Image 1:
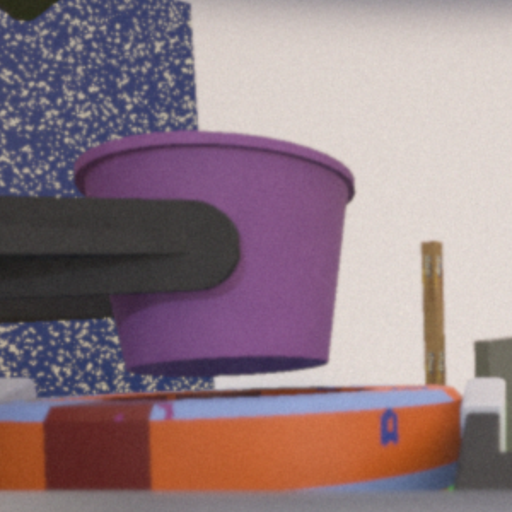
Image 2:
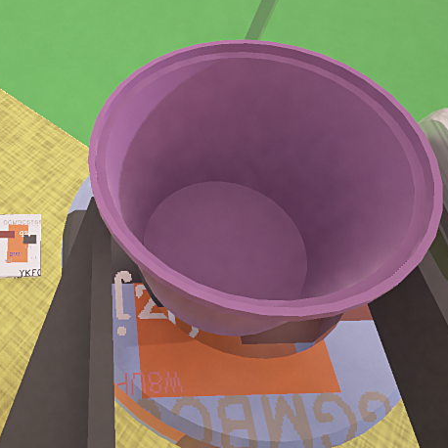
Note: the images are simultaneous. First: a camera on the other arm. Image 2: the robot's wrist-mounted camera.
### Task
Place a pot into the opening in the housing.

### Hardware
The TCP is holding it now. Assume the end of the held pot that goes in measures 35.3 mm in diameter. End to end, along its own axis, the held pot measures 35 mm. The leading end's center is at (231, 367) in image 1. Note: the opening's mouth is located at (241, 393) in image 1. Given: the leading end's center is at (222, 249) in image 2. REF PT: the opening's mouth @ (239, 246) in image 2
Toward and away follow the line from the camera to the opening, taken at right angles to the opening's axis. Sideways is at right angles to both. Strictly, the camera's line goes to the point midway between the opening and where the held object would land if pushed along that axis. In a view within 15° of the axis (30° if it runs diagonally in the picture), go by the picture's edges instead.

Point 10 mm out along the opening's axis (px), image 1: (240, 337)
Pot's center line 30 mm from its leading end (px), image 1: (224, 210)
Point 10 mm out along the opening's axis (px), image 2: (250, 224)
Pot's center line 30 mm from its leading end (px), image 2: (246, 169)
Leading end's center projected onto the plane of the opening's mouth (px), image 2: (217, 259)
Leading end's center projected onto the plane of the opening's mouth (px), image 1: (232, 392)
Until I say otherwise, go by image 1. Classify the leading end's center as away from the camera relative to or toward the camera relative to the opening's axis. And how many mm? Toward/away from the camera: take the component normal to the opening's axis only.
Away, 6 mm
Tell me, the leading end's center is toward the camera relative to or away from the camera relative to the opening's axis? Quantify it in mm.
Away, 6 mm
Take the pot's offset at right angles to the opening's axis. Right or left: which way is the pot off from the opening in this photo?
It's off to the left.
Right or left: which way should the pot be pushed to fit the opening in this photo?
It should be pushed to the right.
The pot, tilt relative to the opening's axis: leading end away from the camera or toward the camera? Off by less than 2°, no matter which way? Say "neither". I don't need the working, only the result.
Toward
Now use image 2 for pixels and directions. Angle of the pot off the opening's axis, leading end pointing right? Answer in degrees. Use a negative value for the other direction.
3
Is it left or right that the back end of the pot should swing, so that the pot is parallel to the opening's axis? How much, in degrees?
Right, 3°
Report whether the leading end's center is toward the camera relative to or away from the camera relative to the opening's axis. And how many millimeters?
Toward, 5 mm
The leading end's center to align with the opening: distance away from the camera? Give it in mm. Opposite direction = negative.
5
